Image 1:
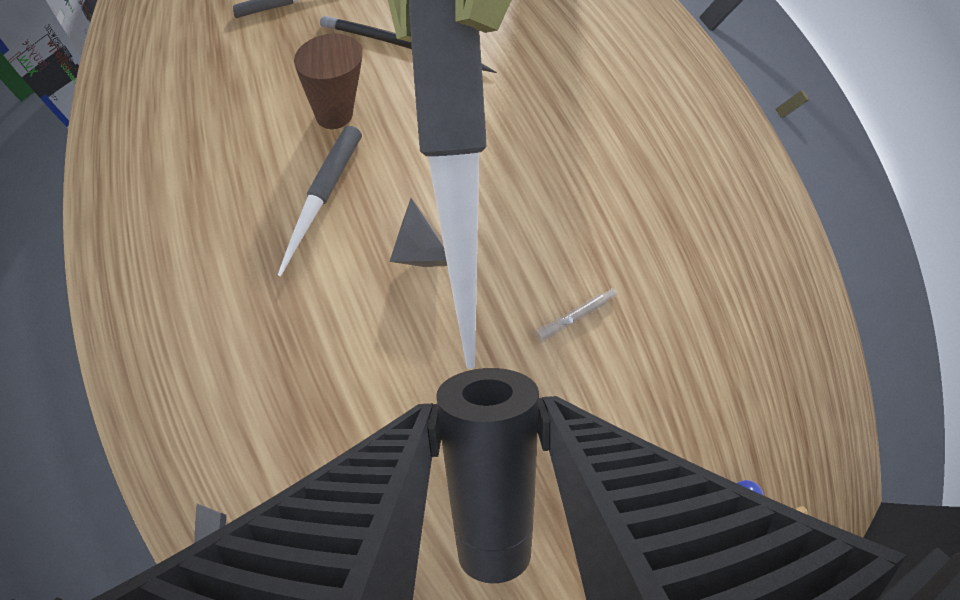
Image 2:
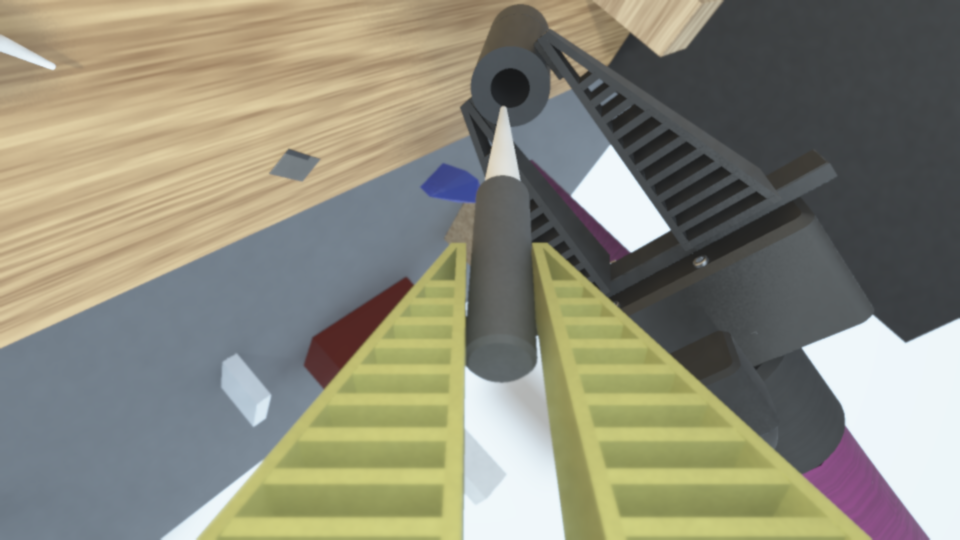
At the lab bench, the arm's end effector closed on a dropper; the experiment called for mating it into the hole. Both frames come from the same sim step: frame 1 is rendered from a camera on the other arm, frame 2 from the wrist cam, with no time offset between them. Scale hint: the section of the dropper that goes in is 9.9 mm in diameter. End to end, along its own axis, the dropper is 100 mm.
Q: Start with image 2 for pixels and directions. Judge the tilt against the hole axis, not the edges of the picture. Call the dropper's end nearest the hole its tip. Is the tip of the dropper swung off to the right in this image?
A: No.
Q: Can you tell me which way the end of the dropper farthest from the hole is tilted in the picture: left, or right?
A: Right
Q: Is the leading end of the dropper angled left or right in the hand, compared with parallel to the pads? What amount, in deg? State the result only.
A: right, 3.0°
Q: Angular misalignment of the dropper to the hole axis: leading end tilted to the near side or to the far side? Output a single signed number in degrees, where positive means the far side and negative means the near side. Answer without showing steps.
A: -4.8
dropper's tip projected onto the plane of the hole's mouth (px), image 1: [472, 396]
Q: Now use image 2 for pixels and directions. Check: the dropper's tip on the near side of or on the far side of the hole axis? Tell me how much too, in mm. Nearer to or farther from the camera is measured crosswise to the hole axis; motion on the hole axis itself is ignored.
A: far side, 4.0 mm
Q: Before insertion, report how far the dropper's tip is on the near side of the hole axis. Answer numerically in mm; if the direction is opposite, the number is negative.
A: -4.0
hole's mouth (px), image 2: [510, 88]
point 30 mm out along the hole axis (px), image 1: [482, 275]
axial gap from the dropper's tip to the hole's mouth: 8.6 mm
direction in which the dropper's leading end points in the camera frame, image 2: [0.05, -0.66, 0.75]
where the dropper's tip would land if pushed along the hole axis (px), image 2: [505, 100]
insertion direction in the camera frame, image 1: [0.05, 0.95, 0.31]
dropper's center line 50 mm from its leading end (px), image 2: [502, 199]
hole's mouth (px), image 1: [487, 391]
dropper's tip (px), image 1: [470, 366]
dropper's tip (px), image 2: [503, 109]
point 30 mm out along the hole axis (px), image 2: [503, 122]
